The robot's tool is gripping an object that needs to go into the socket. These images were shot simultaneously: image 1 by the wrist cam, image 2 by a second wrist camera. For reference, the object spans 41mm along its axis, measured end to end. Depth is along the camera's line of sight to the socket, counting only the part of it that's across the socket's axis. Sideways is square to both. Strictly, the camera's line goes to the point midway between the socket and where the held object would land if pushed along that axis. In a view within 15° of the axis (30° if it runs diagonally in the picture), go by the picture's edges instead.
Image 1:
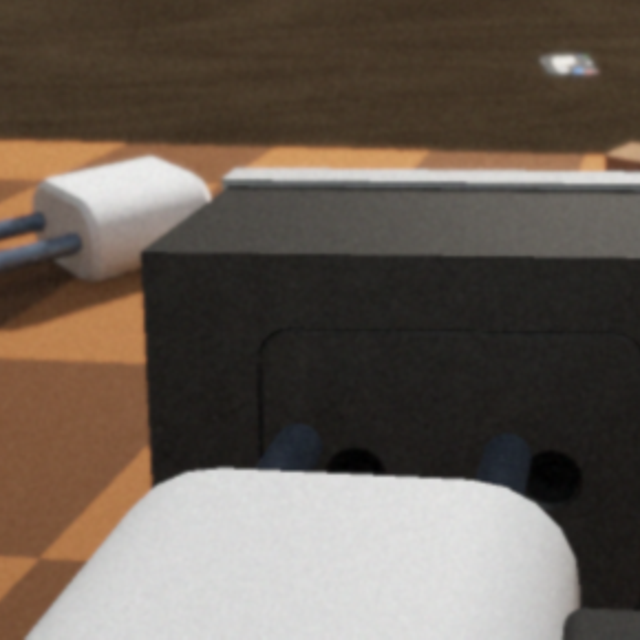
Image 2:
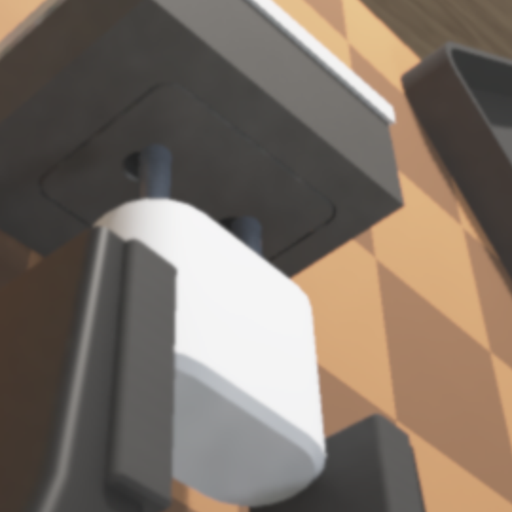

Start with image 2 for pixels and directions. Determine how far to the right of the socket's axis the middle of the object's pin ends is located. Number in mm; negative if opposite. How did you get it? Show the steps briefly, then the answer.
Leading end at x=201, y=190, socket at x=188, y=199
Gap along the axis ≈ 5.0 mm
Pushed straight in, it lands at x=202, y=166
Its miss has a component of 13.0 px to the right
Scale that way ≈ 6.7 px/mm
Offset = 13.0 / 6.7 = 1.9 mm
Answer: 1.9

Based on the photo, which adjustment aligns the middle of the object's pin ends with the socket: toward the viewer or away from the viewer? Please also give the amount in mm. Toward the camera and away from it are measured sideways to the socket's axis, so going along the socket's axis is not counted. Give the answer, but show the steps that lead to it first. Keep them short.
Image 2: leading end at x=201, y=190, socket at x=188, y=199
Image 1: leading end at x=404, y=448, socket at x=453, y=479
Let g be the gap along the axis, d the offset away from image 2's camera, and s the offset to the right in image 2
s ≈ 1.9 mm
In image 2 it looks -1.4 mm out along the axis: 0.7 g + 0.72 d - 0.01 s = -1.4
In image 1 it looks -5.1 mm across the axis (right is positive): 0.88 d + 0.47 s = -5.1
Solving: g = 5.0 mm, d = -6.8 mm
Answer: 6.8 mm away

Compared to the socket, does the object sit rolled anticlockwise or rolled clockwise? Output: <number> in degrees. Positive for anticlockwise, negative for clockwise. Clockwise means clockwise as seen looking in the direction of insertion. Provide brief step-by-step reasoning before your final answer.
Across its leading end, its midline runs from x=191, y=197 to x=212, y=183
Matched to the socket, that would run from x=191, y=197 to x=212, y=182
So it's rolled about 2° clockwise
Answer: -2
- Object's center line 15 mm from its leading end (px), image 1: x=355, y=562
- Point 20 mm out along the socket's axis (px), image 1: x=401, y=638
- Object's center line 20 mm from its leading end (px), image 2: x=201, y=297
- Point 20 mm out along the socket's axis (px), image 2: x=186, y=301
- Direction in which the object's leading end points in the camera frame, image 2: [-0.01, -0.64, 0.77]
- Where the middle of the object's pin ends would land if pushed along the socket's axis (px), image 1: x=417, y=417
